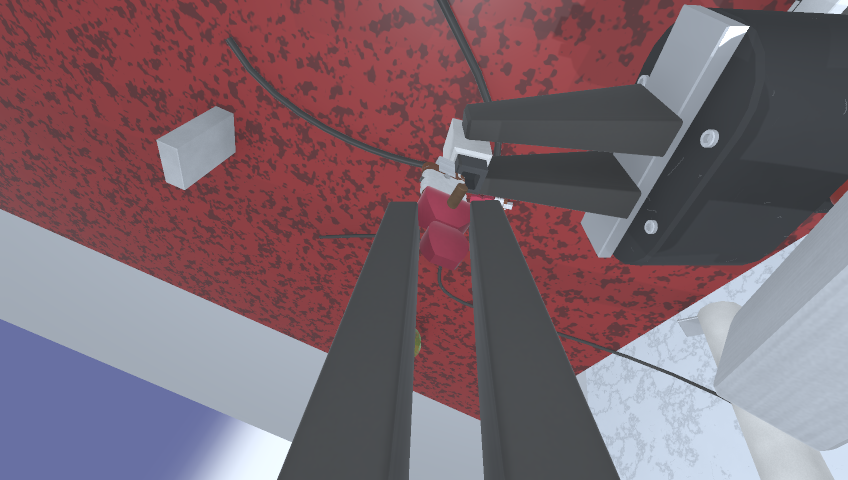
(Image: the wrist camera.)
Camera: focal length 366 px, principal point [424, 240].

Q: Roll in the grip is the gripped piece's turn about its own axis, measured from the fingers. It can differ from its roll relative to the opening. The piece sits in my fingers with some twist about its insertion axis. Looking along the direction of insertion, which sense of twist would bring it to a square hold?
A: Counterclockwise

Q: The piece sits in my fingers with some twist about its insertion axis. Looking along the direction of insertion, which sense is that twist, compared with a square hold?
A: Clockwise

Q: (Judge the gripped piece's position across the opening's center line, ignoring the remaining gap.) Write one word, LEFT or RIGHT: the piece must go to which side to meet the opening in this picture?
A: RIGHT

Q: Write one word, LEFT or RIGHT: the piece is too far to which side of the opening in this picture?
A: LEFT

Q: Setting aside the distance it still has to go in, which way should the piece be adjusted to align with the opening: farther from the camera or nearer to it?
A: Farther

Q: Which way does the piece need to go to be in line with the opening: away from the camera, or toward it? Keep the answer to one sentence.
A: It needs to go away from the camera.

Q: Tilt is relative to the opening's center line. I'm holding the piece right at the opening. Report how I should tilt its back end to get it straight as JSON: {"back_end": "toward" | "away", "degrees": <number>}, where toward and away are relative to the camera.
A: {"back_end": "away", "degrees": 3}

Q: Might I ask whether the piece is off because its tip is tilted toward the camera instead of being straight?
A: No

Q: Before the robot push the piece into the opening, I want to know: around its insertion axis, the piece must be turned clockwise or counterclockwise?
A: Counterclockwise

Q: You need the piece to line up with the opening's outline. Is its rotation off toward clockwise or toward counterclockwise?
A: It's off toward clockwise.

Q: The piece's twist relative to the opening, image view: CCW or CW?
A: CW
